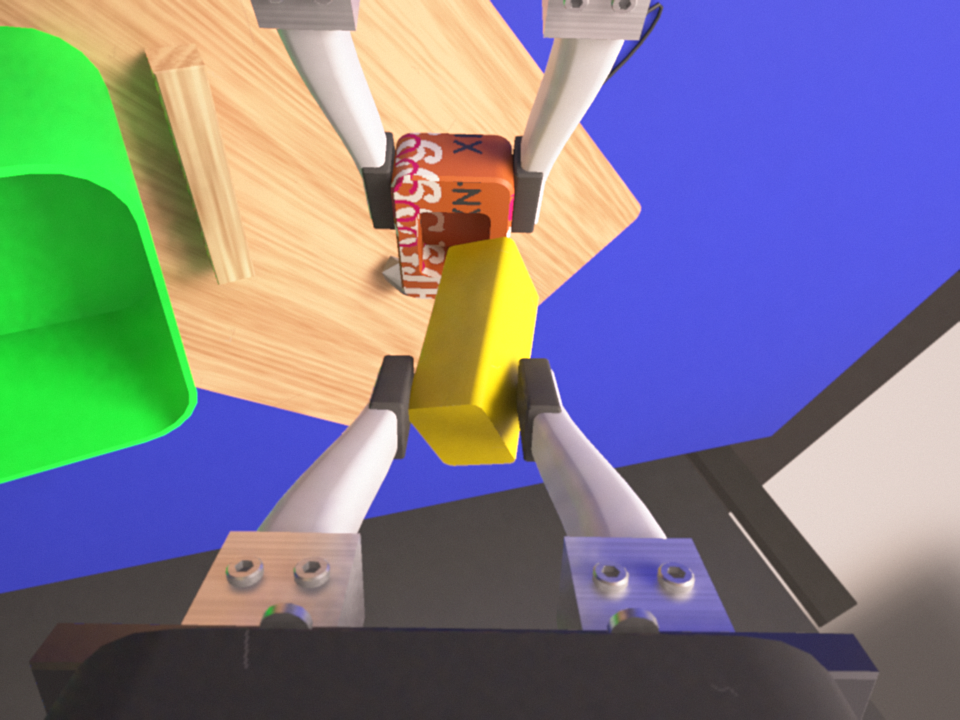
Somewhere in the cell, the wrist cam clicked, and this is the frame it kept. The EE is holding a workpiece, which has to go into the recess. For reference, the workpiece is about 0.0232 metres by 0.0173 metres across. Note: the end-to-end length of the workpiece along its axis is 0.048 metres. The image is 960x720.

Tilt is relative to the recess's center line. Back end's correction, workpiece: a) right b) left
a

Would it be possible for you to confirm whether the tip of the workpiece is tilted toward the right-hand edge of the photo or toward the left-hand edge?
It is tilted toward the right-hand edge.

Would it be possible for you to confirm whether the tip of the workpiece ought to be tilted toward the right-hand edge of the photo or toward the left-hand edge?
It ought to be tilted toward the left-hand edge.

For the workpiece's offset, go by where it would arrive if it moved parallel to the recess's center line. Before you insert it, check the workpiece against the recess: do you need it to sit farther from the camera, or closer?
Closer

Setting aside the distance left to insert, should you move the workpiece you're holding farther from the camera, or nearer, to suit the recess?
Nearer

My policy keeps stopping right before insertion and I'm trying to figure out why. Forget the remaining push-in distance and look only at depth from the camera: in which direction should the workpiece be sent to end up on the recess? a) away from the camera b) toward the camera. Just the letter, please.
b

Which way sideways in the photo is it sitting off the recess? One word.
right

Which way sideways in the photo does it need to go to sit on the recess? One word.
left

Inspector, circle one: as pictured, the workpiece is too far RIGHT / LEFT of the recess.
Right

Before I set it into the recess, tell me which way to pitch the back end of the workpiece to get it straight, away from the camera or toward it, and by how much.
Away from the camera by 3°

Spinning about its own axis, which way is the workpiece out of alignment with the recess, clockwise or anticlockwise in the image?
It's out anticlockwise.

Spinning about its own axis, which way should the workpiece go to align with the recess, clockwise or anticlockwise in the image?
It should go clockwise.

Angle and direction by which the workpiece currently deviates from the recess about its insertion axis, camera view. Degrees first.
23° counterclockwise

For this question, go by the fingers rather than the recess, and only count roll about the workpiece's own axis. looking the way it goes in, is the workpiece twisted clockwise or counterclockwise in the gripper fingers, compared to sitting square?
counterclockwise

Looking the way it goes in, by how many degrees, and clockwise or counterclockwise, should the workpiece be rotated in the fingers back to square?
It should be rotated 23° clockwise back to square.

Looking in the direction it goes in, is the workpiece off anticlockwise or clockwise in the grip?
anticlockwise
